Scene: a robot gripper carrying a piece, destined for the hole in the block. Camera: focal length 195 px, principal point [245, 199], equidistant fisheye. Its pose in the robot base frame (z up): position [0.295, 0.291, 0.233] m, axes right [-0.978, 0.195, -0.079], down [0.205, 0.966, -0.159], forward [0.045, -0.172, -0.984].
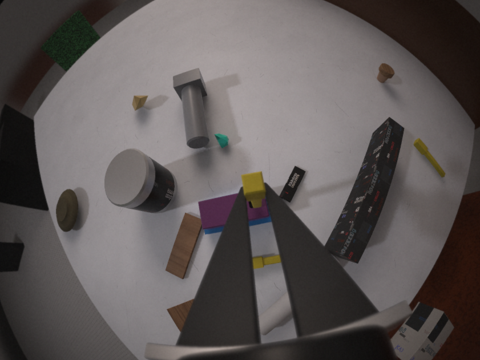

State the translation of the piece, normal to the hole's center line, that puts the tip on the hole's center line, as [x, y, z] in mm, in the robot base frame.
[3.0, -1.9, 0.0]
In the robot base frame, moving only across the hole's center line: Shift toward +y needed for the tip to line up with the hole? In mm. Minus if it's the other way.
-1.9
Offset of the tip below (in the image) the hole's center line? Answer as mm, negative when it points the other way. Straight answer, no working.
+1.3
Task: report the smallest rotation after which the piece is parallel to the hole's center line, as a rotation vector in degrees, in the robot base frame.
[0, 0, 0]
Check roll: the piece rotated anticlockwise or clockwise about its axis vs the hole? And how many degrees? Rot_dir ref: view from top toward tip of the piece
Can't tell exactly from this view: probably between 6.0° clockwise and 22.0° anticlockwise. A closer look or another angle would help.
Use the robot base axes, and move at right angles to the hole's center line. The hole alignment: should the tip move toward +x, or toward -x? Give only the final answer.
+x
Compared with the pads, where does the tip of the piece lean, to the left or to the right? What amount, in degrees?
0.0°
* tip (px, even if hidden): [256, 203]
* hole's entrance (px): [253, 202]
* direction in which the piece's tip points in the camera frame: [0.08, 0.16, 0.98]
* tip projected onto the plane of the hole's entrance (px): [256, 204]
